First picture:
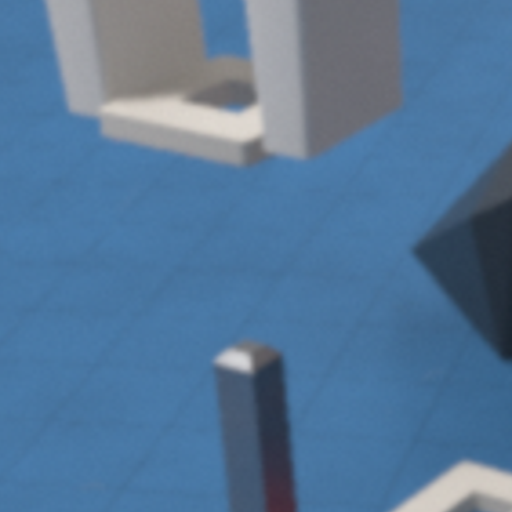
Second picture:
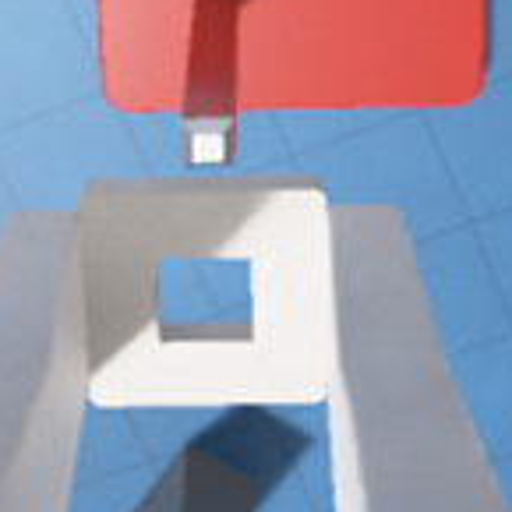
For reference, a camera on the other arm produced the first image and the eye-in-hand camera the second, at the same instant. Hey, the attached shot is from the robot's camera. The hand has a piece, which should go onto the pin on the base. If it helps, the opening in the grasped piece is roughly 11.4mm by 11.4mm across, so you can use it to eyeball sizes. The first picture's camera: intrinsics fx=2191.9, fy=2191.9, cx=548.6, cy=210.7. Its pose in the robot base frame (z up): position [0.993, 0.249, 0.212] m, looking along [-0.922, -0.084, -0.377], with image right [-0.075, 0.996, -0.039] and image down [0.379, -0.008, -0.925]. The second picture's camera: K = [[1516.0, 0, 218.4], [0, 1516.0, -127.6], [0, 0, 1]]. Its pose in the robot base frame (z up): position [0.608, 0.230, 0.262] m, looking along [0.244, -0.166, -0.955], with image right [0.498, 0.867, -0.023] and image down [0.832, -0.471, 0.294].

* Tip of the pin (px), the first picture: (247, 347)
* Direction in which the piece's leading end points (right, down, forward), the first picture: [0.03, 0.92, 0.38]
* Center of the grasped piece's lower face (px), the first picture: (235, 121)
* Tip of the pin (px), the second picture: (207, 148)
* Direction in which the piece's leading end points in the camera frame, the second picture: [0.01, -0.30, 0.95]
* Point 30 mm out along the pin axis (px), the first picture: (229, 165)
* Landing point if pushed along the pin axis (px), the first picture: (257, 344)
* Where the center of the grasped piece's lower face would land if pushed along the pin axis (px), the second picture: (213, 139)

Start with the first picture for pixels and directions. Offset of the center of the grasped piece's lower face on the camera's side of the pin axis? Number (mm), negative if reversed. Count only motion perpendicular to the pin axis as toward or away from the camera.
0

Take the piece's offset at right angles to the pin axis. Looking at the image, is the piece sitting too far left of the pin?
No

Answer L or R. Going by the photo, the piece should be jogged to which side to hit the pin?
L
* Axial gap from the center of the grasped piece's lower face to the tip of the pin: 37 mm
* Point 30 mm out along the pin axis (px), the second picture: (200, 261)

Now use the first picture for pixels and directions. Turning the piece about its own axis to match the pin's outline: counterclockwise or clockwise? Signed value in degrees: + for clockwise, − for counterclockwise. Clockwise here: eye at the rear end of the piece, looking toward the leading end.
0.0

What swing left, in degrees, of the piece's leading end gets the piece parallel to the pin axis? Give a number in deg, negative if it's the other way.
-0.3
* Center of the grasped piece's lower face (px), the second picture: (205, 281)
